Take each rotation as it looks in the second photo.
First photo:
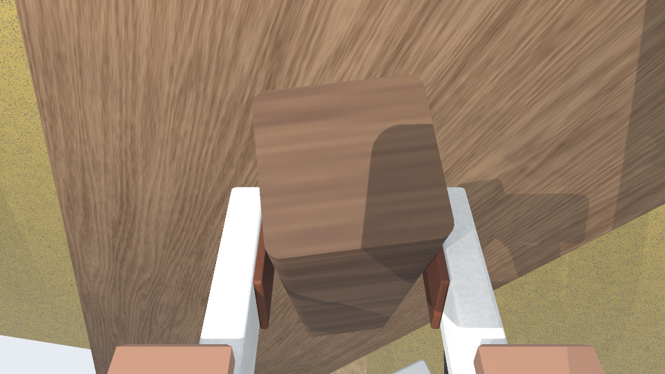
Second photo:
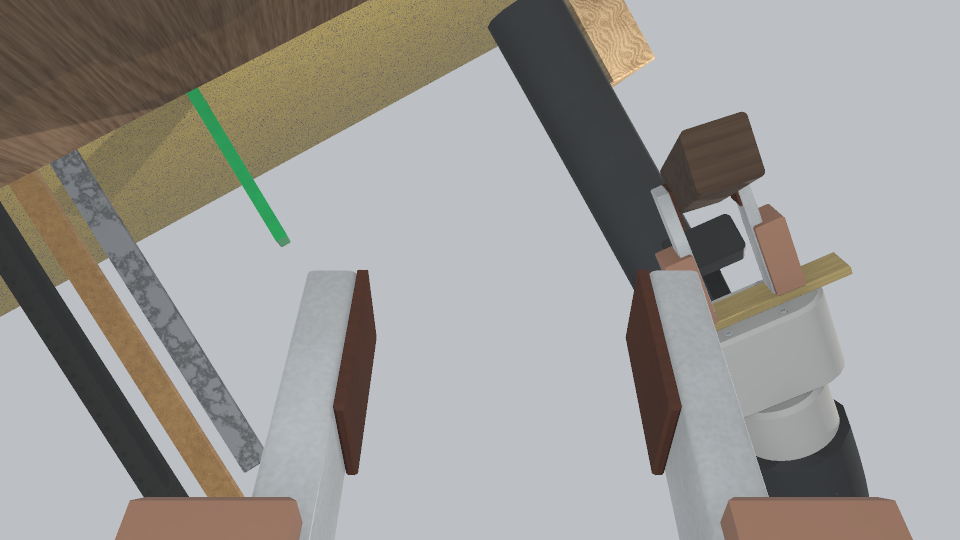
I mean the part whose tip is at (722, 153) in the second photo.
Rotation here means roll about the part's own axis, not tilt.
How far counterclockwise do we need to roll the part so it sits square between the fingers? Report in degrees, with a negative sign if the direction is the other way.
7
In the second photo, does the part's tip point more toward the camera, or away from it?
toward
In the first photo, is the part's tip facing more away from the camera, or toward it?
away
